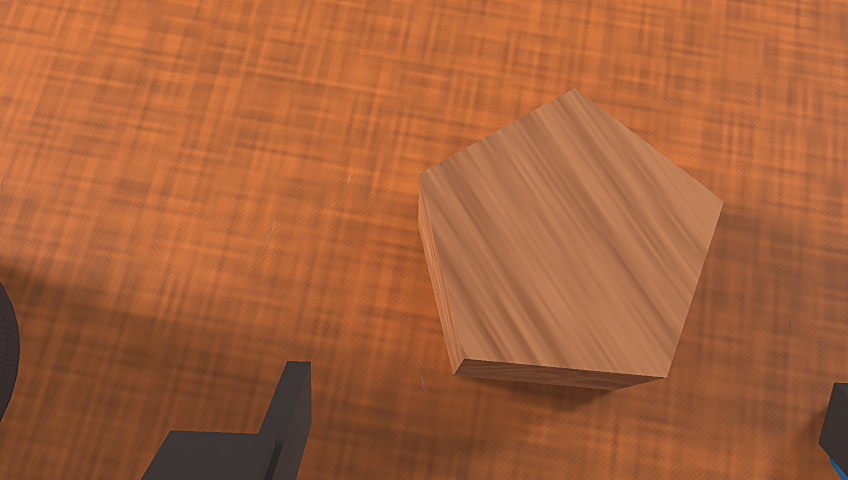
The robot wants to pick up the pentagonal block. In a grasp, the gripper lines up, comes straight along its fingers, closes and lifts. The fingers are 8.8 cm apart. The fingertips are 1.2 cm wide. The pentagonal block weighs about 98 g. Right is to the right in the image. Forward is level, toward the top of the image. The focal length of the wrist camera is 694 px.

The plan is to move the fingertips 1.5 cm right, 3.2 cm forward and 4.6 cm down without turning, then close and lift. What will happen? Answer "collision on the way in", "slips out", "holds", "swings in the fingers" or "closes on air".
holds

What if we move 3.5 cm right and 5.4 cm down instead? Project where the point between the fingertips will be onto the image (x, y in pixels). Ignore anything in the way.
(663, 413)

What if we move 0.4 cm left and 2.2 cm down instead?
(524, 407)

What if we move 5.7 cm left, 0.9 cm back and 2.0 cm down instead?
(258, 452)
